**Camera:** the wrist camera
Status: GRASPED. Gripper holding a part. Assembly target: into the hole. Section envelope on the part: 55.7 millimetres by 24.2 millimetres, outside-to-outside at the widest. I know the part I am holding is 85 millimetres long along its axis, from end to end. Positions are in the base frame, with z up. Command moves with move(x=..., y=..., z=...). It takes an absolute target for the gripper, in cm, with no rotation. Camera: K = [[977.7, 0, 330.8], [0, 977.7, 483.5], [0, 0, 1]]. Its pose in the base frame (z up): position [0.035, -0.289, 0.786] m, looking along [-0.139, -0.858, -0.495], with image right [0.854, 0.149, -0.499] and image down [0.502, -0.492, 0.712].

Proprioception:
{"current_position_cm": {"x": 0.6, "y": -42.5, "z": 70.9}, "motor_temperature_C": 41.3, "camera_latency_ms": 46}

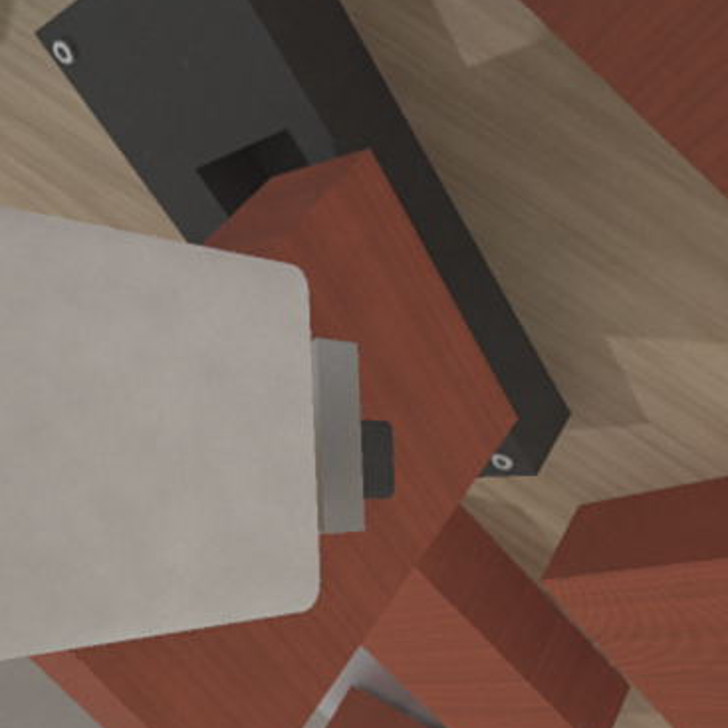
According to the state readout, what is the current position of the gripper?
{"x": 0.6, "y": -42.5, "z": 70.9}
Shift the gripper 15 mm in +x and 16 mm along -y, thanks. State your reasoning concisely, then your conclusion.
Now at {"x": 0.6, "y": -42.5, "z": 70.9}
Move by {"x": 1.5, "y": -1.6, "z": 0.0}
x: 0.6 + 1.5 = 2.1
y: -42.5 - 1.6 = -44.1
z: 70.9 + 0.0 = 70.9
=> move(x=2.1, y=-44.1, z=70.9)
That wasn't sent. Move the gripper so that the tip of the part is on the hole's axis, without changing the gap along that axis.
move(x=-1.2, y=-44.1, z=70.9)
